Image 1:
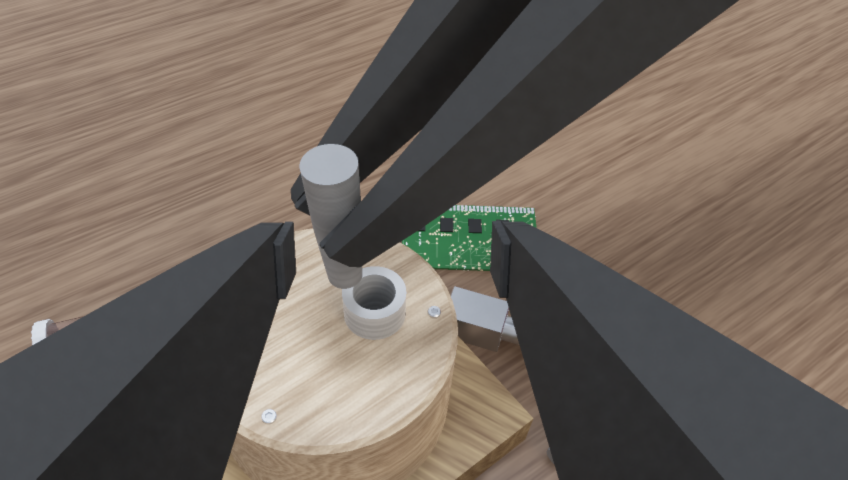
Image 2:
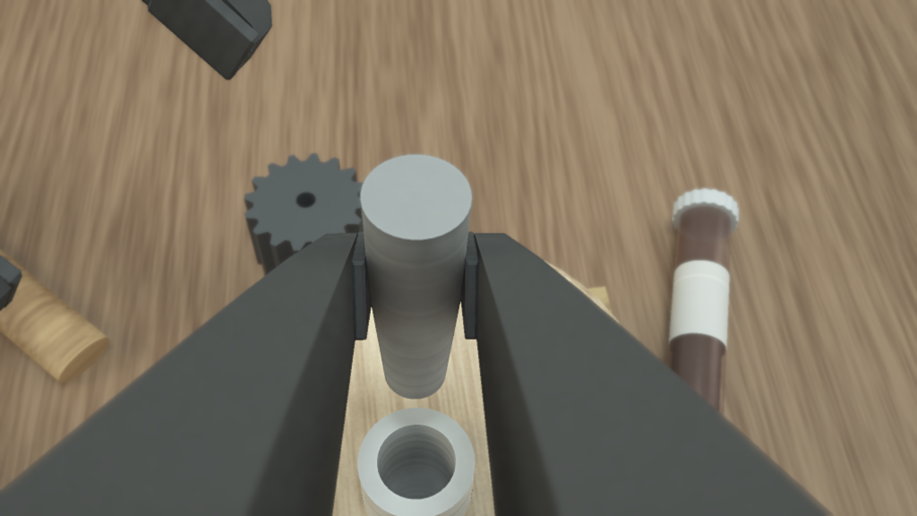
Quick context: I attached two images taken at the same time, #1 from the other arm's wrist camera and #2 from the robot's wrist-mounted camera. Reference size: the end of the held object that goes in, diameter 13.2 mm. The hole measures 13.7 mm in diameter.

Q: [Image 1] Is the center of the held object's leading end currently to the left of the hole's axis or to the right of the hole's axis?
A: Left

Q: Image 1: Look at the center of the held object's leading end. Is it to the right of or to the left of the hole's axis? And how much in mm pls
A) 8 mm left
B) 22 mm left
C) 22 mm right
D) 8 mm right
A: A

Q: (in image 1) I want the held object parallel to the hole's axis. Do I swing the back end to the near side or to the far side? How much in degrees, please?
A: 0°

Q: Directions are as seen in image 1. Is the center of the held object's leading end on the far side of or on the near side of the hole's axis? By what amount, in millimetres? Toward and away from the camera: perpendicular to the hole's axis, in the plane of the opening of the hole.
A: 4 mm to the near side

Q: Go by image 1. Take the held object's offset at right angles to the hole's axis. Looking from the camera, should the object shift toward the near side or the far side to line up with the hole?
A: Far side

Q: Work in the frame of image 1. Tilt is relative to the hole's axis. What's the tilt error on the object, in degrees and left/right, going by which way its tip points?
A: 2° right

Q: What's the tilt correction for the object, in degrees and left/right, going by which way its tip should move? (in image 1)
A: 2° left
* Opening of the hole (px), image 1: (374, 291)
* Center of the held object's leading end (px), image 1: (345, 274)
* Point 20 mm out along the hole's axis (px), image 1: (372, 252)
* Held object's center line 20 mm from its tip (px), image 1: (338, 230)
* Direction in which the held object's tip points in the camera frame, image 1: [0.00, 0.63, 0.77]
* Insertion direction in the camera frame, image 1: [-0.04, 0.64, 0.77]
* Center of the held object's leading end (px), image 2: (415, 371)
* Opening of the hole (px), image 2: (416, 461)
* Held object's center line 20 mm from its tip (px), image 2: (415, 304)
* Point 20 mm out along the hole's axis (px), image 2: (415, 411)
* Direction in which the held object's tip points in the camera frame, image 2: [-0.04, 0.59, 0.80]
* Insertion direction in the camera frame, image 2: [-0.03, 0.57, 0.82]
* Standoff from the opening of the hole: 15 mm
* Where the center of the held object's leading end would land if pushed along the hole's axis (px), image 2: (416, 411)
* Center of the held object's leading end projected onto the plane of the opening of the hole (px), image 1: (347, 304)

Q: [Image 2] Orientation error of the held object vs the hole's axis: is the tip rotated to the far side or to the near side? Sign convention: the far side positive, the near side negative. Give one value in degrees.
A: -2

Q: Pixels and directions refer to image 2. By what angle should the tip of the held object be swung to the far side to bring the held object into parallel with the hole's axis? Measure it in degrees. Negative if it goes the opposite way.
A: 2

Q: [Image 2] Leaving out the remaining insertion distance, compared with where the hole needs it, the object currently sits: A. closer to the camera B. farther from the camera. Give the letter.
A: B

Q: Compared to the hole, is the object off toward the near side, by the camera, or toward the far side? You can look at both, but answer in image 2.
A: Toward the far side, 9 mm.
